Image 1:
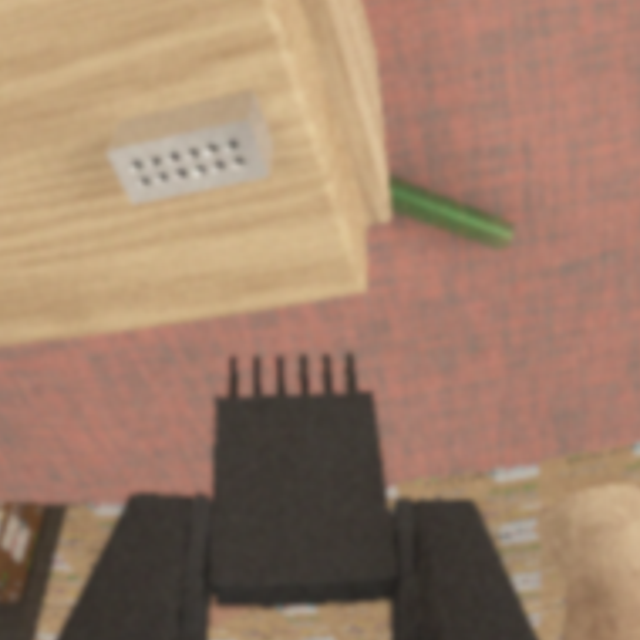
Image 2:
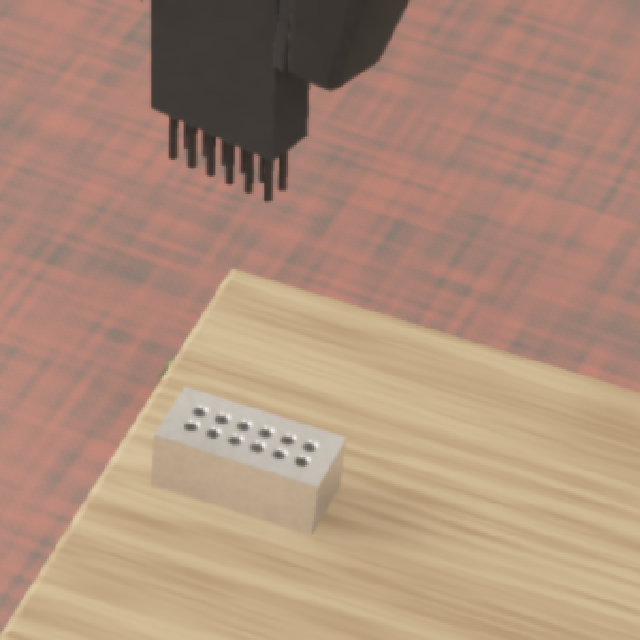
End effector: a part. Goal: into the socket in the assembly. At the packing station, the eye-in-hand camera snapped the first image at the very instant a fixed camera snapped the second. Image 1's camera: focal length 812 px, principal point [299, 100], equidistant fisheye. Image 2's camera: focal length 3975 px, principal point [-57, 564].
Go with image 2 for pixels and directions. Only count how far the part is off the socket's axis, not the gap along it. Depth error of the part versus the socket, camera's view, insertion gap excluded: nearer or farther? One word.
farther

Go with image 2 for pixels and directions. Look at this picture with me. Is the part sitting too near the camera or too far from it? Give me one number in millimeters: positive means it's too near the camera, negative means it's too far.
-17.1 mm

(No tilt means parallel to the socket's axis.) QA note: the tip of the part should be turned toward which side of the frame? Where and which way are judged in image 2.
Left

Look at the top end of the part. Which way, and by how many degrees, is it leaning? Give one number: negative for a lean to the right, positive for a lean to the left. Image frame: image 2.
+4°

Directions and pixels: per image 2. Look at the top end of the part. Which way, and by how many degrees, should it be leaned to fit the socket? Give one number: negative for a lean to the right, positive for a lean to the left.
-4°

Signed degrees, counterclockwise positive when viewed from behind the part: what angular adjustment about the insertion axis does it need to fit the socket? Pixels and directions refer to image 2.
+16

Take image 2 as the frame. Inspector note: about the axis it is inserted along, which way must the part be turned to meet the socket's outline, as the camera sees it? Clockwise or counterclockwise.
counterclockwise

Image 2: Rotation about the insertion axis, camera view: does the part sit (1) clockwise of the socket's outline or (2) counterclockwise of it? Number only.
1

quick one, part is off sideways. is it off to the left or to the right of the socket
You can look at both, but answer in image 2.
to the left

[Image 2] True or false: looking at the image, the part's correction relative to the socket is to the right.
True

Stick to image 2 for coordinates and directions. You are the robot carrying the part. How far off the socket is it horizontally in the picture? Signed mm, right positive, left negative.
-5.2 mm

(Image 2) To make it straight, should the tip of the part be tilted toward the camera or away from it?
The tip should be tilted 4° away from the camera.
